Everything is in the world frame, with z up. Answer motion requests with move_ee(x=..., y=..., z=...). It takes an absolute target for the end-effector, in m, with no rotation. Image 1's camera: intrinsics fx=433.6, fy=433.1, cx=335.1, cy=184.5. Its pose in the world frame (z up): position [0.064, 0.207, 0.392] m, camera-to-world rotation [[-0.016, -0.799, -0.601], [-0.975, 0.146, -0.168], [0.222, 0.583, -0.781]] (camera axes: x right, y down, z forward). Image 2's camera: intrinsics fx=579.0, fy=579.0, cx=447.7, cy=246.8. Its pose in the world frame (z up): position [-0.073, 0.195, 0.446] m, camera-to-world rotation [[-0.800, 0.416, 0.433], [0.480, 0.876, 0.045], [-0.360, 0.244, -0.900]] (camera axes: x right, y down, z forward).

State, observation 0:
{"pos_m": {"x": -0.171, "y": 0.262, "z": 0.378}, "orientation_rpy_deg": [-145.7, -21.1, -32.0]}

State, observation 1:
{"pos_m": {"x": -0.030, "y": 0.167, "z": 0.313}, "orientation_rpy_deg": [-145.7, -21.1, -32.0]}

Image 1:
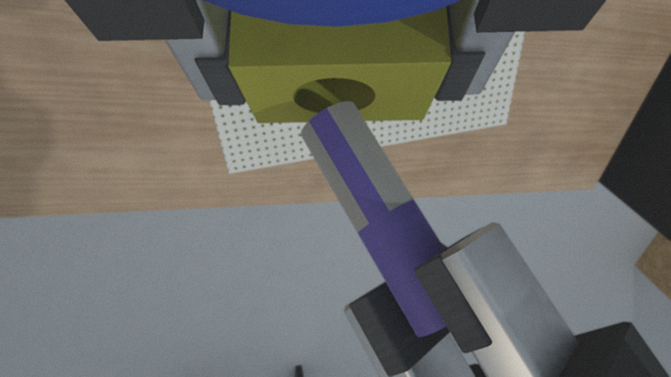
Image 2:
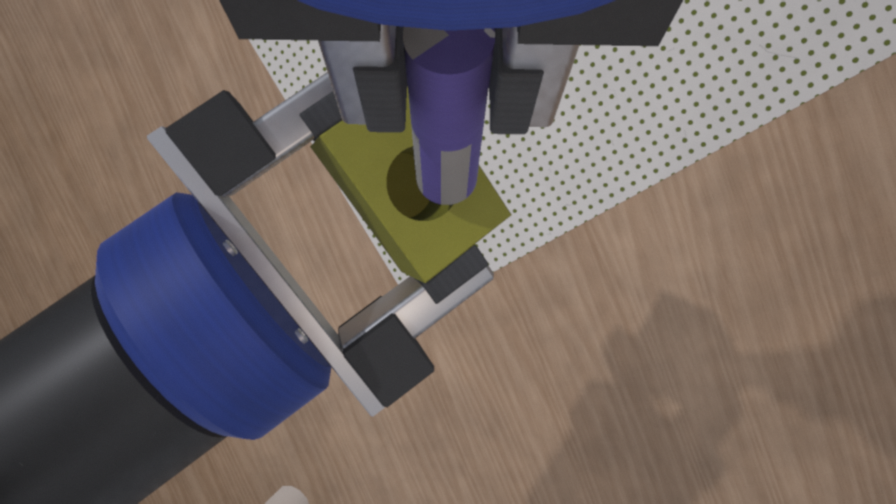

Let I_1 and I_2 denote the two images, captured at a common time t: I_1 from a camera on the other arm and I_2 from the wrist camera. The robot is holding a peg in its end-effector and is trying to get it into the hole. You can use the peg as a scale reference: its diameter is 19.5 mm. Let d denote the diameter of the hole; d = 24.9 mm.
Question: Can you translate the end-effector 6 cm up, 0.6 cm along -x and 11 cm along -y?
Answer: move_ee(x=-0.036, y=0.057, z=0.373)

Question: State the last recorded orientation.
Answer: [-145.7, -21.1, -32.0]

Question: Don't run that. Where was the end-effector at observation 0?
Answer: {"x": -0.171, "y": 0.262, "z": 0.378}
